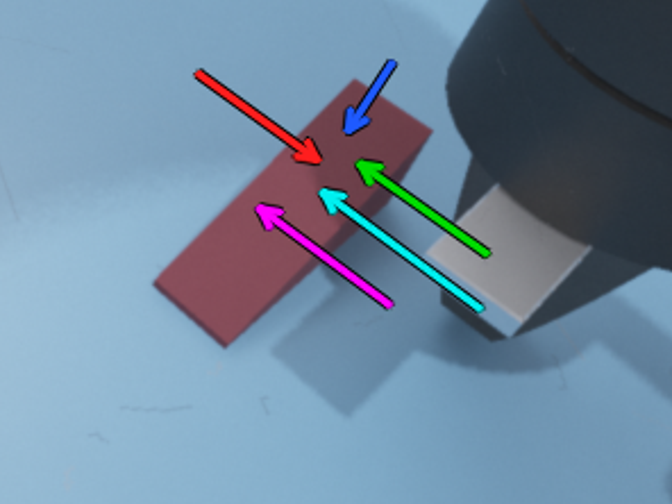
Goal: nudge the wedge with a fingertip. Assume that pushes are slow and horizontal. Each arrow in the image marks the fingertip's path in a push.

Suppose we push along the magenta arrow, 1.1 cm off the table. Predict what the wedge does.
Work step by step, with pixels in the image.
The push goes from (389, 304) to (260, 208).
In the image, it goes mostly left.
The center of mass is at (309, 200).
The push's line passes below the center of mass.
Pushing left, below the center of mass, turns it clockwise.
Answer: It slides, and turns clockwise by about 45° (seen from above).
